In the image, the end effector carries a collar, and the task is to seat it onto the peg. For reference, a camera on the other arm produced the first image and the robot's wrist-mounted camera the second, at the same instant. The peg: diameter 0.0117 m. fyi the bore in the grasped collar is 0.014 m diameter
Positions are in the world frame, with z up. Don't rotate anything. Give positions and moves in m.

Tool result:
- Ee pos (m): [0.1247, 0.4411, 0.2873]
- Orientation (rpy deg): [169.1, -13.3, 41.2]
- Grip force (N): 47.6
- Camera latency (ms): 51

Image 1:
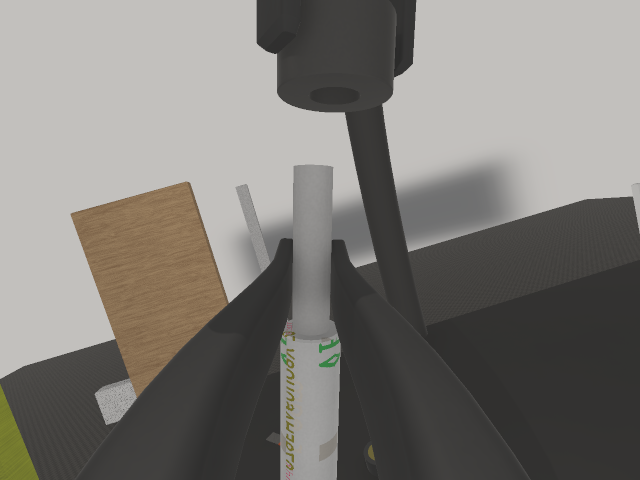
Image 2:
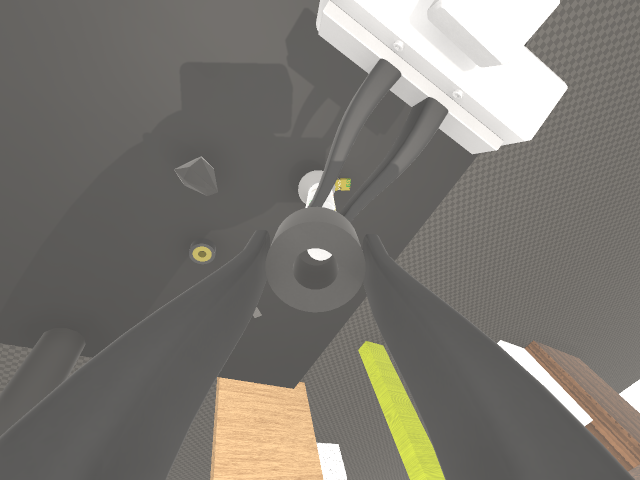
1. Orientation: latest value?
[169.1, -13.3, 41.2]
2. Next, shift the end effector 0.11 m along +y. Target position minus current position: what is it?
[0.0000, 0.1100, 0.0000]
